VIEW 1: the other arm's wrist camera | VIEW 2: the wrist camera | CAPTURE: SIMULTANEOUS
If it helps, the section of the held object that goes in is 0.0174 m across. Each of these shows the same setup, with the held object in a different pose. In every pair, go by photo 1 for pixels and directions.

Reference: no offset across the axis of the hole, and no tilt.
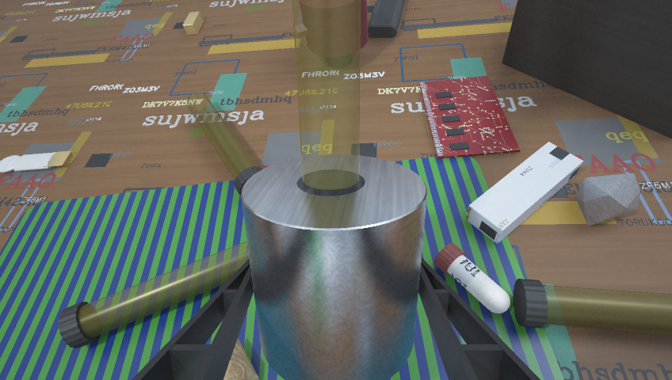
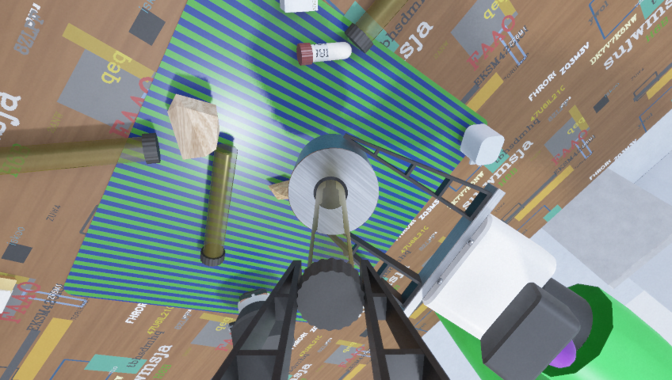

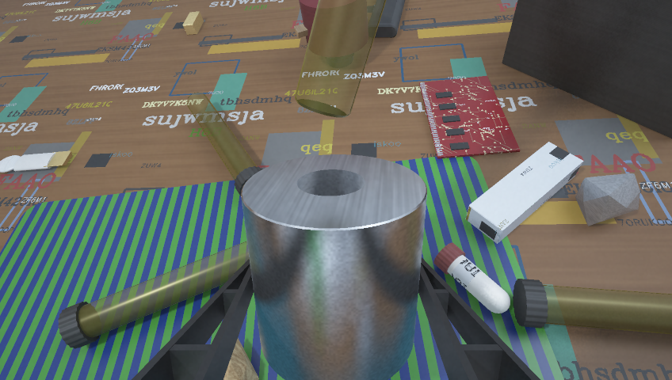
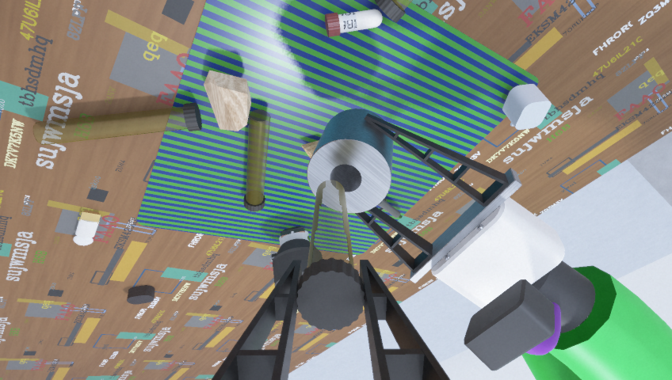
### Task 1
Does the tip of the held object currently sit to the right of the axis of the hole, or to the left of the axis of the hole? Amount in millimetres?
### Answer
Left, 2 mm

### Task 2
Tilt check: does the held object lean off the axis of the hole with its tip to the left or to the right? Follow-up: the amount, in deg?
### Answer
Left, 18°

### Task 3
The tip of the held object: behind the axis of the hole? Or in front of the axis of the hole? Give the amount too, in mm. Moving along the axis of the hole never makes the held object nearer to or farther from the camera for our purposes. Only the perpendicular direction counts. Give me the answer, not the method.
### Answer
Behind, 6 mm
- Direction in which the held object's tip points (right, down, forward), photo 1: [-0.28, 0.87, 0.40]
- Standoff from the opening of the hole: 21 mm
